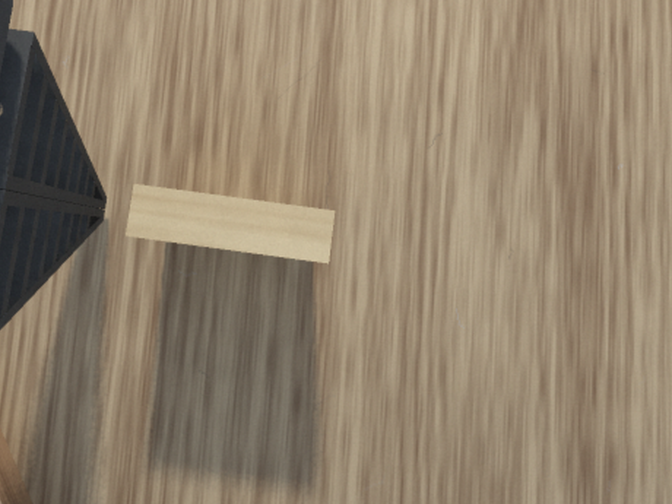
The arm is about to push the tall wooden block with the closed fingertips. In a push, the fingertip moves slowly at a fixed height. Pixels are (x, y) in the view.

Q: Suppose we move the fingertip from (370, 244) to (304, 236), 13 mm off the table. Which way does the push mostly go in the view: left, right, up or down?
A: left

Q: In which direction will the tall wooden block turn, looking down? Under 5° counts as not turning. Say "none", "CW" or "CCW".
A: none
